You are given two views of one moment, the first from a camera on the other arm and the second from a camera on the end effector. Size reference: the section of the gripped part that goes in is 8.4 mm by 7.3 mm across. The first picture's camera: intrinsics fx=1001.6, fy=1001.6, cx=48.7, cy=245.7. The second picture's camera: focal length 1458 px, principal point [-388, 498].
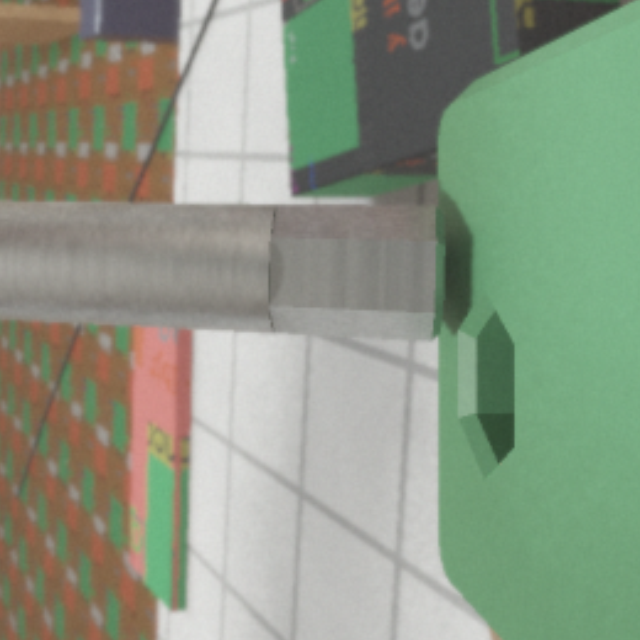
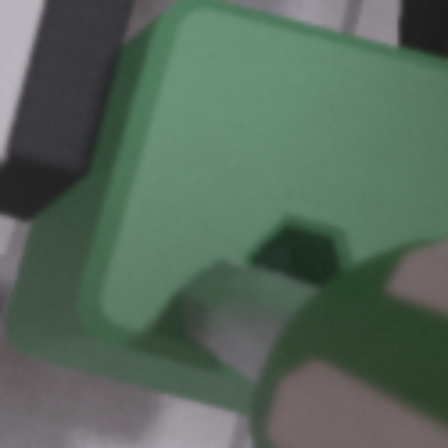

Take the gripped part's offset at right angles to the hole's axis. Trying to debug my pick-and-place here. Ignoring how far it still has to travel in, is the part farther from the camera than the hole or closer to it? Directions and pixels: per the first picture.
Farther
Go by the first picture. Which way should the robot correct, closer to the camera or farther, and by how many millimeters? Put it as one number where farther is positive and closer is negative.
-4.3 mm
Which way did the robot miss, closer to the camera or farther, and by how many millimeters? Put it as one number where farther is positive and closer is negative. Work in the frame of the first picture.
+4.3 mm
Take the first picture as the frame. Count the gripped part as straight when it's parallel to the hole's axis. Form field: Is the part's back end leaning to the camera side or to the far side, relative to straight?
The back end leans 14° to the far side.
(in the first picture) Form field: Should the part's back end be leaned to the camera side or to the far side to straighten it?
The back end should be leaned 14° to the camera side.
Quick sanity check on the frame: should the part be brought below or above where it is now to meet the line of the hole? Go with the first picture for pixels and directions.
Below
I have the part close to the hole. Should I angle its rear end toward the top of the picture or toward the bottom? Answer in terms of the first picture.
Bottom
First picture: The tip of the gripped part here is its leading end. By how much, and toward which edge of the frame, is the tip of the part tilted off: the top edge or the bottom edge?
2° toward the bottom edge
